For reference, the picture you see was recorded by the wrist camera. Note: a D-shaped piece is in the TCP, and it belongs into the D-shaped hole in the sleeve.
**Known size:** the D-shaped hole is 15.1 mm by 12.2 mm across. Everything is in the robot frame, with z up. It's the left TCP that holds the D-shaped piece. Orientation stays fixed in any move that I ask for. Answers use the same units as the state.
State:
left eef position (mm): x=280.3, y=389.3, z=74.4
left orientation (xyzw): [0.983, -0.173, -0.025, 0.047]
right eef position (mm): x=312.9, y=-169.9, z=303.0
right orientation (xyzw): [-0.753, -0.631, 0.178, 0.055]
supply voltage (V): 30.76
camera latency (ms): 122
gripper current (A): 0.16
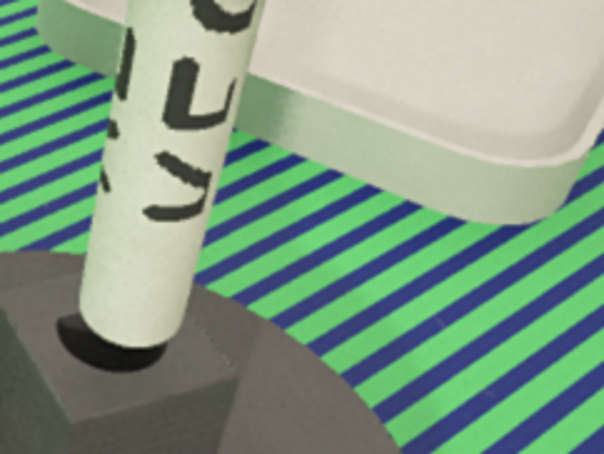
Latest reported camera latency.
122 ms
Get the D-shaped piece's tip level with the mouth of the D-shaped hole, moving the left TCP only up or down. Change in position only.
x=0.0, y=0.0, z=-7.7
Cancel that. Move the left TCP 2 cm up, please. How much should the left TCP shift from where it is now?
x=0.0, y=0.0, z=20.0
